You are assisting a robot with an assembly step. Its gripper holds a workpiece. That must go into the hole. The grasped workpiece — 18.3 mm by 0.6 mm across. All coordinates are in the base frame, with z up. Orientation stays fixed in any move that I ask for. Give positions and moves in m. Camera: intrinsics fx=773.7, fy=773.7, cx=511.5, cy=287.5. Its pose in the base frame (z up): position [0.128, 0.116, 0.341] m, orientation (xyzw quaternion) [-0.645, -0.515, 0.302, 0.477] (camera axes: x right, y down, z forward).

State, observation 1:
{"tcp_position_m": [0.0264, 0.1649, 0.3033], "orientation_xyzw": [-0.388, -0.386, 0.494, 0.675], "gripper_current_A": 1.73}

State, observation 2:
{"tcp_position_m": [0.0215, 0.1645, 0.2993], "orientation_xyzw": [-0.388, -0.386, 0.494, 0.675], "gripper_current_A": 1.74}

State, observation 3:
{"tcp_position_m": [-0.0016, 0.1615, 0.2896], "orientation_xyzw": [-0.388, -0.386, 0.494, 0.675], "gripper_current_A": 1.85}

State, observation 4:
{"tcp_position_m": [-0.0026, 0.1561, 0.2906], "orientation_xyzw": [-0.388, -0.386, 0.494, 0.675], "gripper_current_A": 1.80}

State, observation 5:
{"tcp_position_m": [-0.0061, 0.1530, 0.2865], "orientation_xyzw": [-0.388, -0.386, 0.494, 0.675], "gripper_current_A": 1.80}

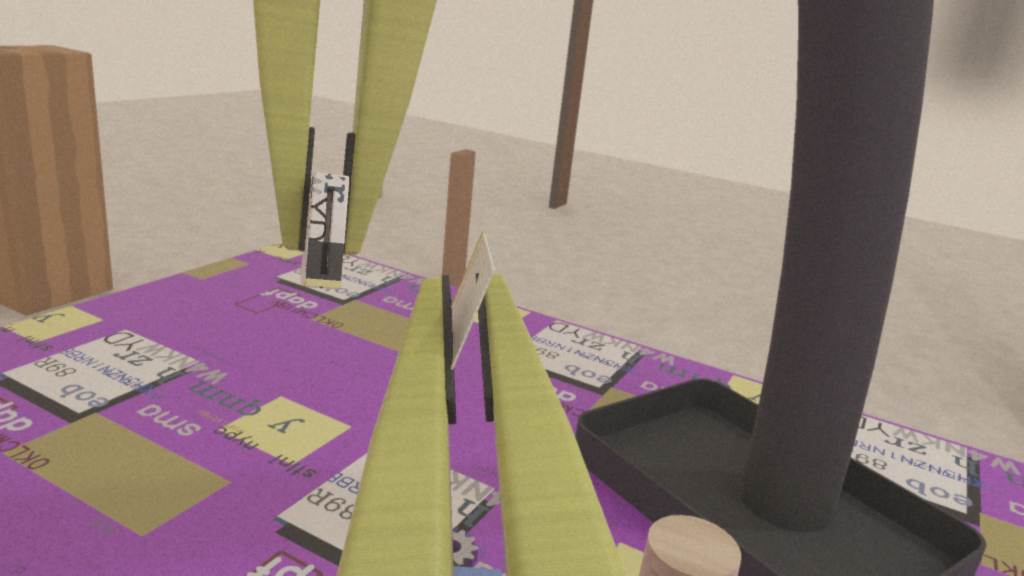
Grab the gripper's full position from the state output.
[-0.0061, 0.1530, 0.2865]
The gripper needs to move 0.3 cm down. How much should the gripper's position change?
[0.0000, 0.0000, -0.0030]
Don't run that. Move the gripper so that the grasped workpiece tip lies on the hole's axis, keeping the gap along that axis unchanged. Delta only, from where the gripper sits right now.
[-0.0030, -0.0315, 0.0078]
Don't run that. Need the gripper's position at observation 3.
[-0.0016, 0.1615, 0.2896]
